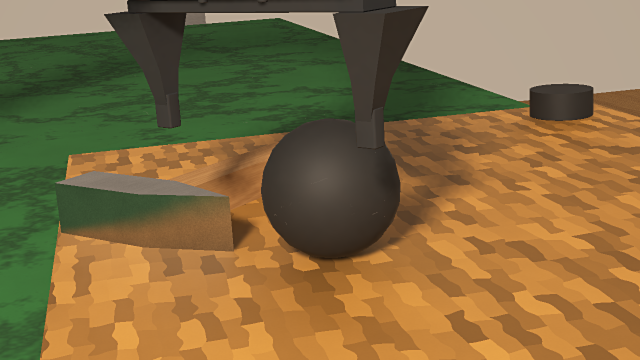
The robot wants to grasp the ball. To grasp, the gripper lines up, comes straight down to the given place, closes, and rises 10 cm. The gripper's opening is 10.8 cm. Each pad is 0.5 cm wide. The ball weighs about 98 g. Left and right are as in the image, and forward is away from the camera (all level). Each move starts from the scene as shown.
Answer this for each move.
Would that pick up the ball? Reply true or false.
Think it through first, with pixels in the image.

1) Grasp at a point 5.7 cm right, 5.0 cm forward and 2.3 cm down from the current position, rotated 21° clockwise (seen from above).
Open fingertips: (327, 137) and (453, 171)
Their height above the table: 4.6 cm
Way in: clear.
The fingers overlap it by 0.4 cm from their tips.
They meet a corner or a slope.
That's too steep for friction to hold.
Answer: false

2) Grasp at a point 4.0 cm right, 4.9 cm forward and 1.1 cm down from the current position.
Open fingertips: (266, 126) and (443, 142)
Their height above the table: 5.7 cm
Way in: clear.
The fingers overlap it by 0.7 cm from their tips.
They meet a corner or a slope.
That's too steep for friction to hold.
Answer: false
